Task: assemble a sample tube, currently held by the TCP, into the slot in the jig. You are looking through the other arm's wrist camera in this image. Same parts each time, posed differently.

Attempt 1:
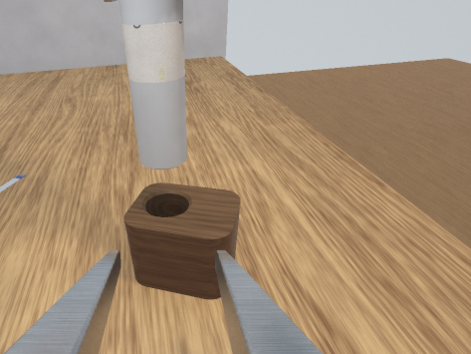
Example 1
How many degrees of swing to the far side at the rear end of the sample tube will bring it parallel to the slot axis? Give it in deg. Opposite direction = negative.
0
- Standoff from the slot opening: 29.9 mm

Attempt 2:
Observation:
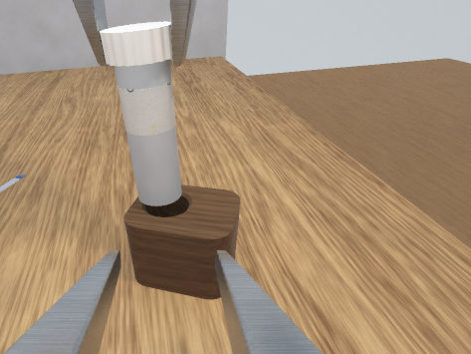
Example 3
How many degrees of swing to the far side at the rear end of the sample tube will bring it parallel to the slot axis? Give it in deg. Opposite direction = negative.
-1
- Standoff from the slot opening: 4.4 mm

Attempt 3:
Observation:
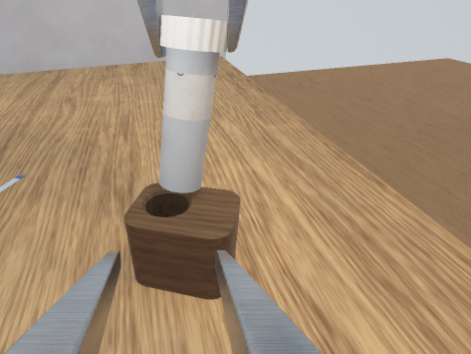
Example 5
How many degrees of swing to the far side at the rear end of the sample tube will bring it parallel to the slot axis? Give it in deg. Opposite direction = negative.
-5
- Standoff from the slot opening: 5.8 mm

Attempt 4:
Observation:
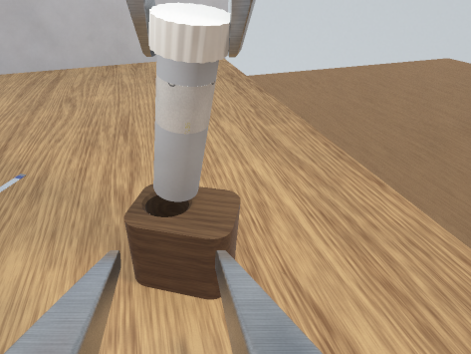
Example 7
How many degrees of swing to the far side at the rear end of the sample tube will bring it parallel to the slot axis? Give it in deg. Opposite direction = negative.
9
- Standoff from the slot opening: 10.9 mm

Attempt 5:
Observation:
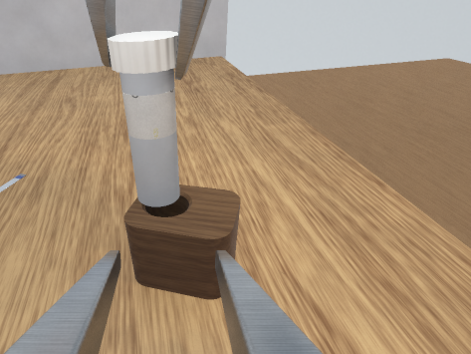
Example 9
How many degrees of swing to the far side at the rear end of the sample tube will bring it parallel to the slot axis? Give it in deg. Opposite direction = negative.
0
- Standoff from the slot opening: 0.1 mm

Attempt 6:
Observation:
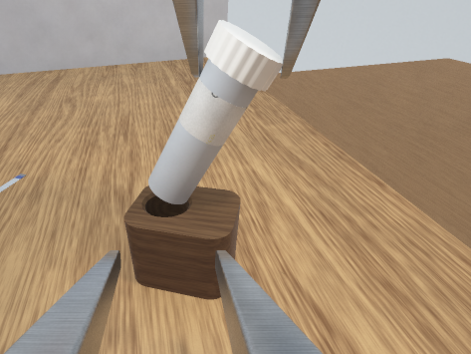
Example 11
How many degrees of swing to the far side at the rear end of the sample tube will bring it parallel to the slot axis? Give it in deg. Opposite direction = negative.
8
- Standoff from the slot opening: 8.5 mm

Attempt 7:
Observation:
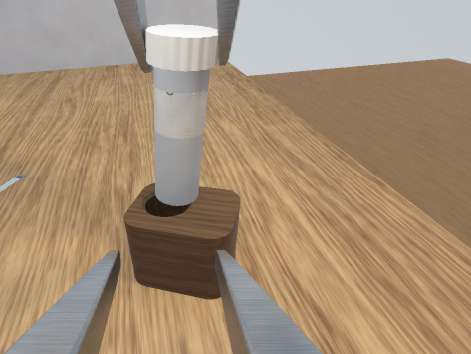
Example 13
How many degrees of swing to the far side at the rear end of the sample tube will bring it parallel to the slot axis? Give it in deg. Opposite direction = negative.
2
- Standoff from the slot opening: 2.4 mm

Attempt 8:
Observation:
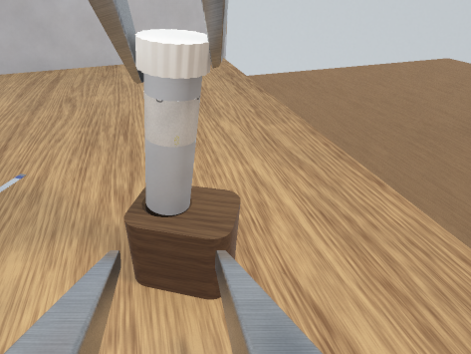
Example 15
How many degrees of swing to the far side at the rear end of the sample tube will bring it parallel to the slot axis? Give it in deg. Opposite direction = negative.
3
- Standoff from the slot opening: 1.5 mm
